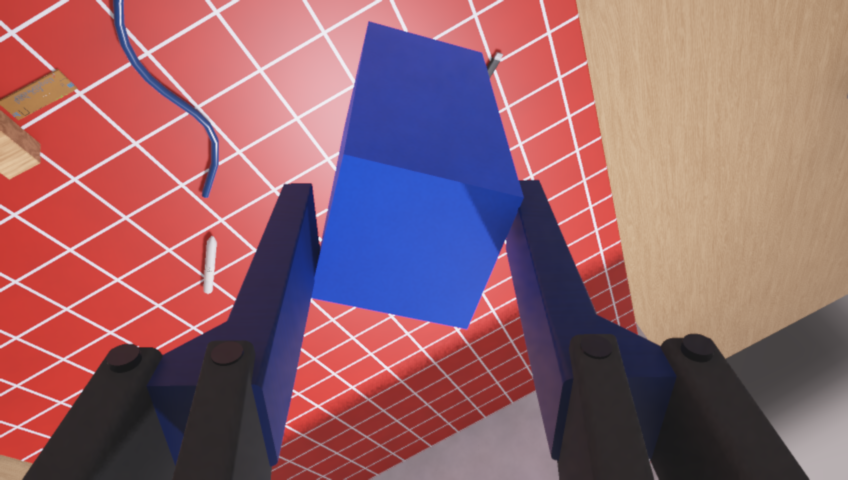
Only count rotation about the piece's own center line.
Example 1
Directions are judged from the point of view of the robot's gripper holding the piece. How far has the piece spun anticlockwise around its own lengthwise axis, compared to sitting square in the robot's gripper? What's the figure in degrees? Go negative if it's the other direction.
-16
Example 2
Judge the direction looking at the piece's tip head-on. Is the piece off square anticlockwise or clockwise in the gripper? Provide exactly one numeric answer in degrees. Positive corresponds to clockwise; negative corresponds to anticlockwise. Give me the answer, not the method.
-16
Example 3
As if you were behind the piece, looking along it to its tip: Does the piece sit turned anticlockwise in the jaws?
No
